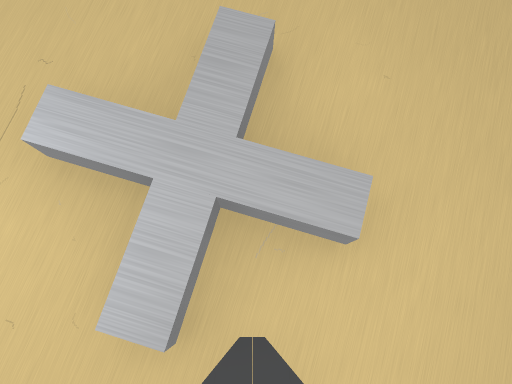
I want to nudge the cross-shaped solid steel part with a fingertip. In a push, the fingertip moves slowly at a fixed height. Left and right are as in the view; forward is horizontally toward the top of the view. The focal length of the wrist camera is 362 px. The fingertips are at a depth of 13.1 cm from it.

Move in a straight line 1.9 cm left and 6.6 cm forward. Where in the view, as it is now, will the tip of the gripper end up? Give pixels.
[205, 179]

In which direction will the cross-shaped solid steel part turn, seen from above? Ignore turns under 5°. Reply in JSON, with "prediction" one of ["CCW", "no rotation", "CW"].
{"prediction": "no rotation"}
